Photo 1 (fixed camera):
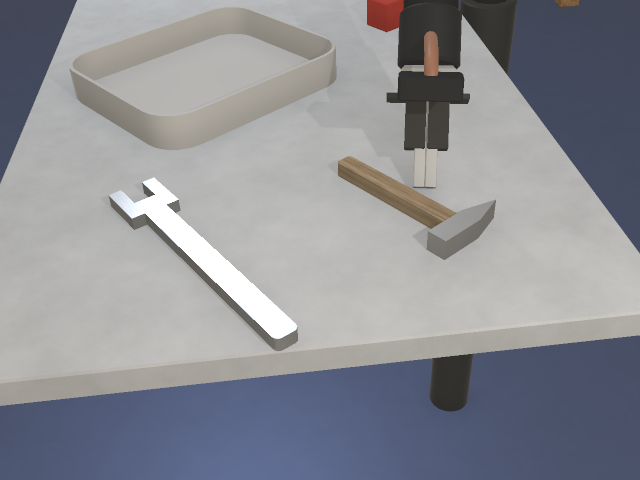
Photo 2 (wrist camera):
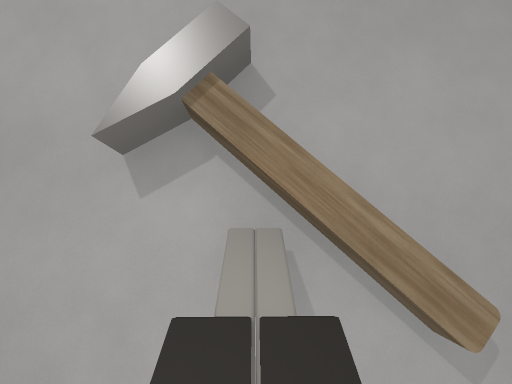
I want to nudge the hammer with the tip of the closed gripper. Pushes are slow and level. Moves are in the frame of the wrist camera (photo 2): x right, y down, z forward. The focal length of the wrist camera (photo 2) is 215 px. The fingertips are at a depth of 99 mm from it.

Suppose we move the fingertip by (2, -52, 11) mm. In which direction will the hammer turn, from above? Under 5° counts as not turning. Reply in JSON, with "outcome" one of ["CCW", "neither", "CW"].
{"outcome": "CCW"}
